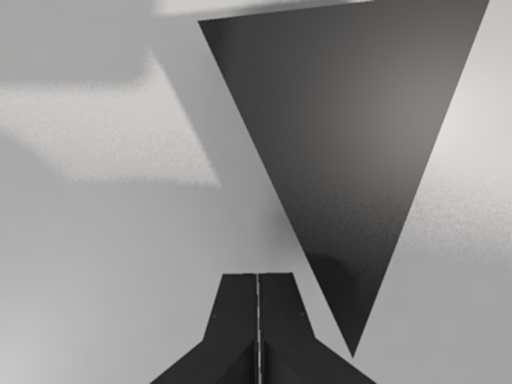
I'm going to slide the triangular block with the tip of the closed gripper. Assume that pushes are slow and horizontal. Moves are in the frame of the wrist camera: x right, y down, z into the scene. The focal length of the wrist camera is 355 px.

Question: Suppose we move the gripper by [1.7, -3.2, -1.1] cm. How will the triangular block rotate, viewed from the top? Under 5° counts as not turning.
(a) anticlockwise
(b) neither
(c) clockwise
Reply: a

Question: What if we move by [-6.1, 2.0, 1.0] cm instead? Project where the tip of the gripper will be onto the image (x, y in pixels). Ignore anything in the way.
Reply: [55, 353]

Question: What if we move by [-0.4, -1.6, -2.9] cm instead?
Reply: [236, 260]
